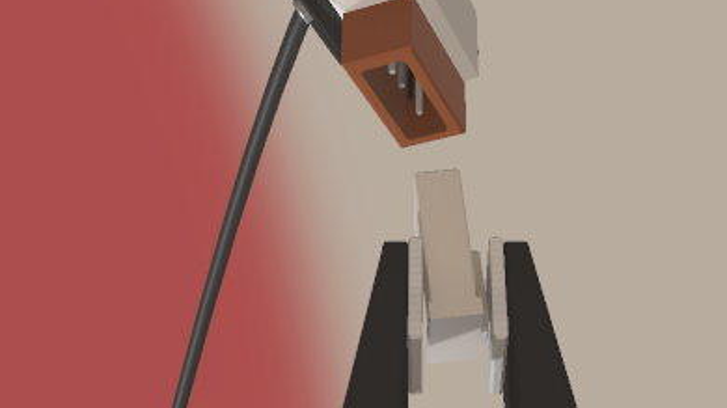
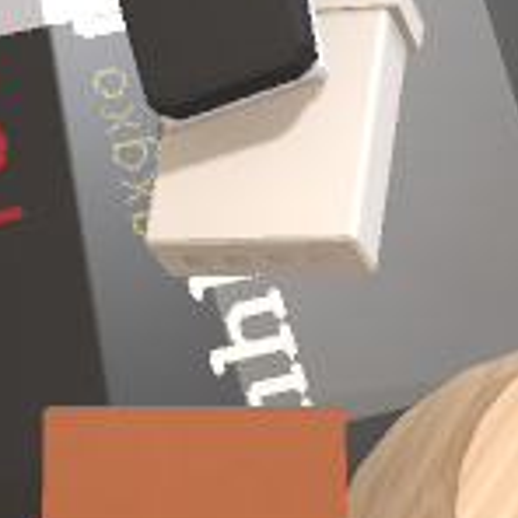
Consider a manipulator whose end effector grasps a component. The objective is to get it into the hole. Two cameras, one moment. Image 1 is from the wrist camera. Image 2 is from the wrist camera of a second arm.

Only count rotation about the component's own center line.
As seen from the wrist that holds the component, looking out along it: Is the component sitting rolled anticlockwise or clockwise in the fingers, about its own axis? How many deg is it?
0 degrees
